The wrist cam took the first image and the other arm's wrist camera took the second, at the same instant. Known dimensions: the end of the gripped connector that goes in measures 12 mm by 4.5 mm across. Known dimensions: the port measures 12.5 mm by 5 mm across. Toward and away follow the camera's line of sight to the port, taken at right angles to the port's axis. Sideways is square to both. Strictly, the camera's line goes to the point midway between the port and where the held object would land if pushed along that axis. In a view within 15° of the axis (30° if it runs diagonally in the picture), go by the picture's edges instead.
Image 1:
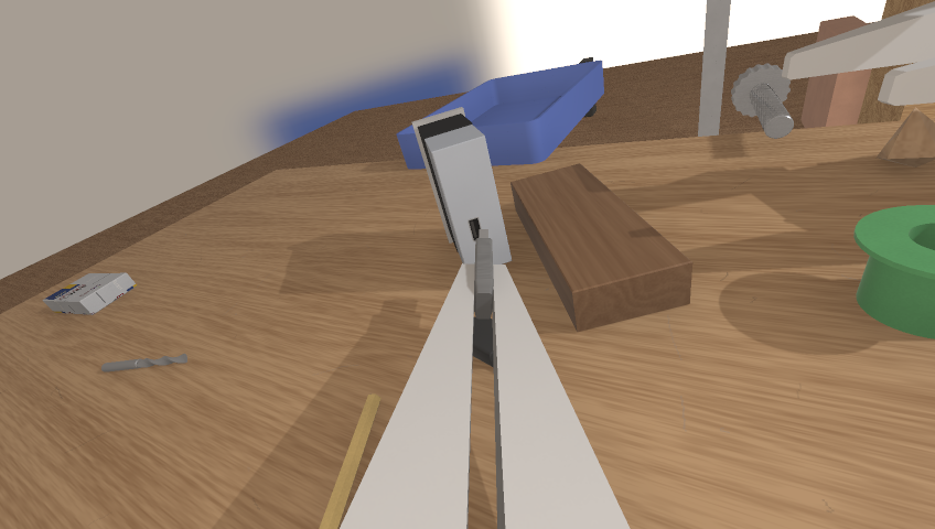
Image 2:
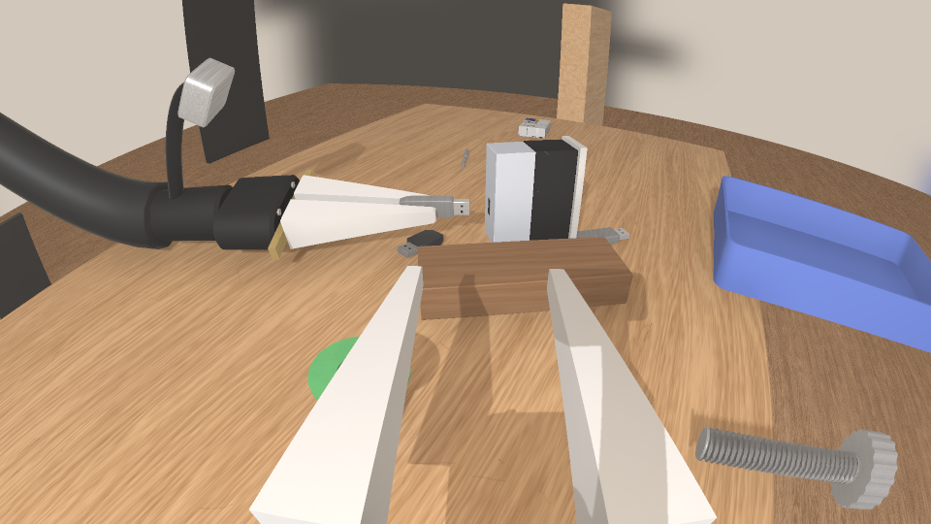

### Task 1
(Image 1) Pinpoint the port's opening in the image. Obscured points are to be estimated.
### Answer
(475, 229)
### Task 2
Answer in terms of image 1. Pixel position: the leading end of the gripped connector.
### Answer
(483, 239)
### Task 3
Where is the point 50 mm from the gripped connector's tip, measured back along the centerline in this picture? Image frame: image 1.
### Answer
(483, 304)
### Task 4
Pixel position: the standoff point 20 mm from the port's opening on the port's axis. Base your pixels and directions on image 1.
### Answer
(485, 246)
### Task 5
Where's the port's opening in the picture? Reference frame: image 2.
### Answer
(489, 206)
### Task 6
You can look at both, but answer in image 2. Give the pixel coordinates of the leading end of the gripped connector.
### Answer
(469, 207)
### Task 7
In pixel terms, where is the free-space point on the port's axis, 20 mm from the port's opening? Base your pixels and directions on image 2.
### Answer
(462, 208)
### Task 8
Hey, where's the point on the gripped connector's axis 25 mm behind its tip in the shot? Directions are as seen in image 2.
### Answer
(435, 206)
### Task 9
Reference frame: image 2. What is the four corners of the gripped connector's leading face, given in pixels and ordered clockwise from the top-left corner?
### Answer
(469, 198), (469, 211), (469, 215), (469, 202)
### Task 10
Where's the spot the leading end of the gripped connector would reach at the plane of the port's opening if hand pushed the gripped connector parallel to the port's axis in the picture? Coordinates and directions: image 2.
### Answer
(489, 205)
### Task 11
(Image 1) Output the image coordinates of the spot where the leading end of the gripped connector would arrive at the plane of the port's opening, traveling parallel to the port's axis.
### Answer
(476, 227)
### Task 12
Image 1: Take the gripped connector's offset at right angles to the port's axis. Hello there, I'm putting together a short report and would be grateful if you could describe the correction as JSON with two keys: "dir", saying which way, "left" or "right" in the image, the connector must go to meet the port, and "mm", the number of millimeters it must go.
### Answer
{"dir": "left", "mm": 1.0}
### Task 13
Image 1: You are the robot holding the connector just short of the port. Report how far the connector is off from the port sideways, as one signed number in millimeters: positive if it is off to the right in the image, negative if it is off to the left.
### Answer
+1.0 mm
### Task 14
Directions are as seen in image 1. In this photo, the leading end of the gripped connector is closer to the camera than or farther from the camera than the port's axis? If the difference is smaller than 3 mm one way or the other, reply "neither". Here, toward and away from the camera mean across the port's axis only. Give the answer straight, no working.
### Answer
neither
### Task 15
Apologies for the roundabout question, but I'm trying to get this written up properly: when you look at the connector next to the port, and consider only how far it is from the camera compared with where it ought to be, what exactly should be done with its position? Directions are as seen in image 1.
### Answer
Move it farther from the camera
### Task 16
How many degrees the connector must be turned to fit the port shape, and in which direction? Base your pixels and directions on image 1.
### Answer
14° counterclockwise
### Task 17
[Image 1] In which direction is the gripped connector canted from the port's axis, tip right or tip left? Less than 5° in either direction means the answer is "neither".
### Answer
Right
